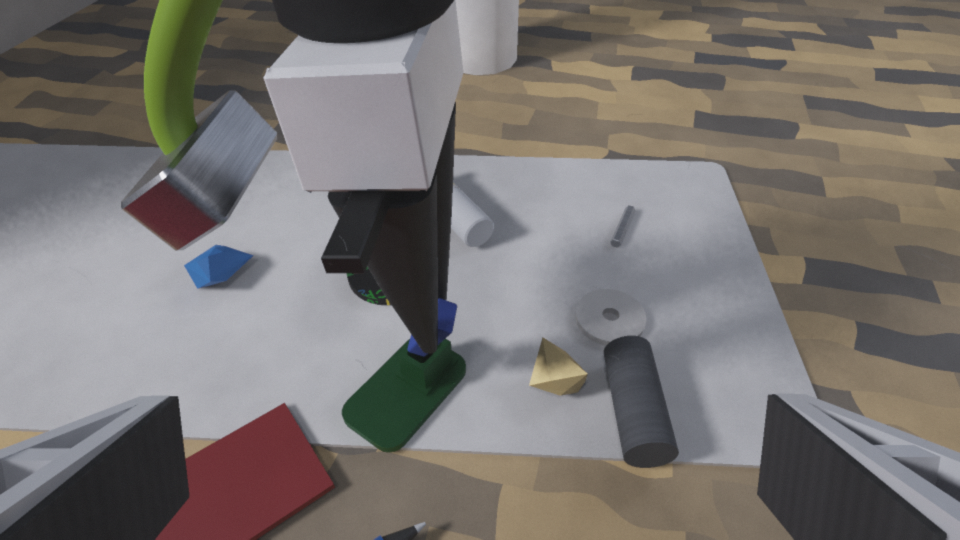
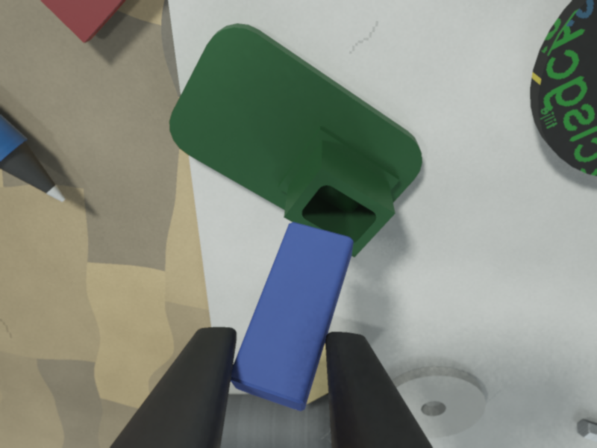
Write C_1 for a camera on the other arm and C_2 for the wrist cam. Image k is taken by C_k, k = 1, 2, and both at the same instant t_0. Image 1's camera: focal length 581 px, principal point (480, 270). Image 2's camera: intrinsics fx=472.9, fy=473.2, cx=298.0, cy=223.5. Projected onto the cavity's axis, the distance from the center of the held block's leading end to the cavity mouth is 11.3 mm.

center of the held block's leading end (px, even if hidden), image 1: (419, 340)
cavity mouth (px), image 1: (424, 348)
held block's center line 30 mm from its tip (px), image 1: (442, 318)
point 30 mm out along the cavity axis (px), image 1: (419, 306)
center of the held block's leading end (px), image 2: (321, 238)
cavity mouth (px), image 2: (338, 215)
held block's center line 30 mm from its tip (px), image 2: (273, 376)
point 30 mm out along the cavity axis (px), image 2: (341, 304)
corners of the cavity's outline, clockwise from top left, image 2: (324, 181), (380, 215), (352, 246), (298, 215)
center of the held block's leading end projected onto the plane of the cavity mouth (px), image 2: (321, 210)
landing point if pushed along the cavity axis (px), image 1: (421, 354)

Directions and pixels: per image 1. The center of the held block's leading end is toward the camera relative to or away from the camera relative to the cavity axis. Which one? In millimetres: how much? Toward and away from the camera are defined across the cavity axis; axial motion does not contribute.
toward, 3.7 mm

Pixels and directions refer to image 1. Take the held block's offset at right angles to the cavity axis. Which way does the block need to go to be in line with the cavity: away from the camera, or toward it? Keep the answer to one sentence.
It needs to go away from the camera.

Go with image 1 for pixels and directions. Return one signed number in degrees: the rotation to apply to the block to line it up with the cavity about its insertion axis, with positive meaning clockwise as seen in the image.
30

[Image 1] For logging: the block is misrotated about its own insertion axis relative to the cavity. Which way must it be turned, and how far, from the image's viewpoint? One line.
clockwise 30 degrees

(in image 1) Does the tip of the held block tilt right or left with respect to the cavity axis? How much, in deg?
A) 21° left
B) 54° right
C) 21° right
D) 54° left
A

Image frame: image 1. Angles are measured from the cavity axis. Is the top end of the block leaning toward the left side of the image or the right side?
Right side

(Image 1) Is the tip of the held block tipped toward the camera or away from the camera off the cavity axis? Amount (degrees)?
away, 22°

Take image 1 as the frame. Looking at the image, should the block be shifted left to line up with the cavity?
No

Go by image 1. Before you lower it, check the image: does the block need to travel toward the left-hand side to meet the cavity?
No

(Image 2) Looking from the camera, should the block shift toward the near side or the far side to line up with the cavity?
Far side

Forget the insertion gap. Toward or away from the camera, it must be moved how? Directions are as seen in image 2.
Away from the camera
